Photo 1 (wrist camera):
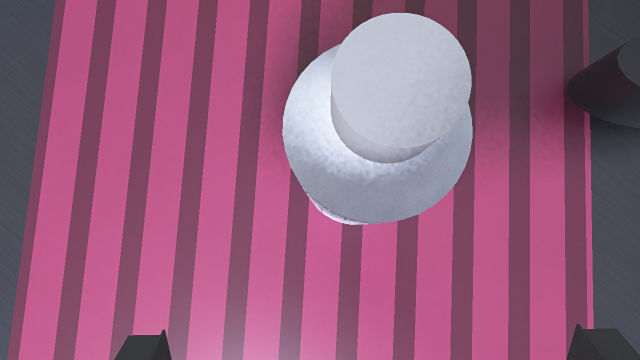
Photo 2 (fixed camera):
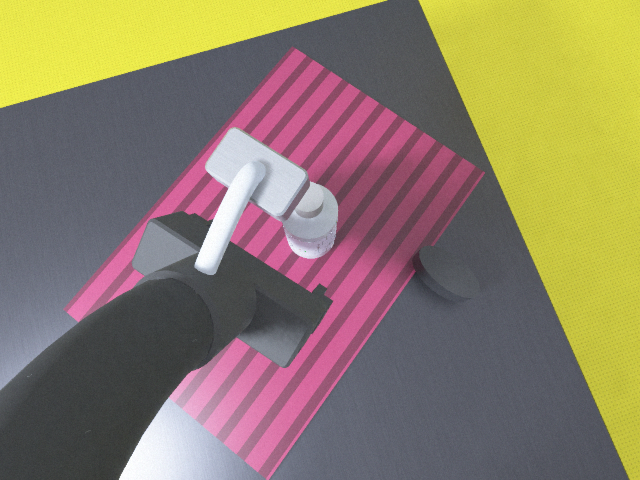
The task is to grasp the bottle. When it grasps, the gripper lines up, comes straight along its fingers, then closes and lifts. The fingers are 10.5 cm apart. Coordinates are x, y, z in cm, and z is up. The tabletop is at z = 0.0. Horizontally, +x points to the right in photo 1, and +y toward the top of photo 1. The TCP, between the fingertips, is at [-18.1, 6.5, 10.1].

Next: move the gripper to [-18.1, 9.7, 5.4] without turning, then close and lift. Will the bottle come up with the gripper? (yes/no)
no

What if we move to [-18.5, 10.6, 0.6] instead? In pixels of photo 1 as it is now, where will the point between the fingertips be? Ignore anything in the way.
[340, 212]

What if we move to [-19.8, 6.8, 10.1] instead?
[302, 344]

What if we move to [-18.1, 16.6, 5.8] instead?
[354, 54]

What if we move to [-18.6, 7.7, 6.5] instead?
[343, 288]
